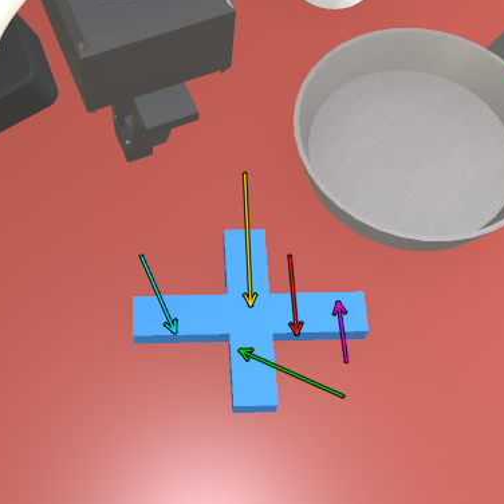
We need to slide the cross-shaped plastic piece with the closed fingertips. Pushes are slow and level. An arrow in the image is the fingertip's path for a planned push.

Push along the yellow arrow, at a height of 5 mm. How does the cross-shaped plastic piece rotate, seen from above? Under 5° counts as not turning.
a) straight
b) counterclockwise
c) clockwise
a
